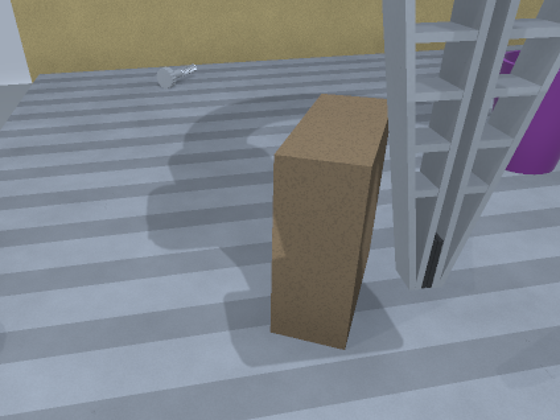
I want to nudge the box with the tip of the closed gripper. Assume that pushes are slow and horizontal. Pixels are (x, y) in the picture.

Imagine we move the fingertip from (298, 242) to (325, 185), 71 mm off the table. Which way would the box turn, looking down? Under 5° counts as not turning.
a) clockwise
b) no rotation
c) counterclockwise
b
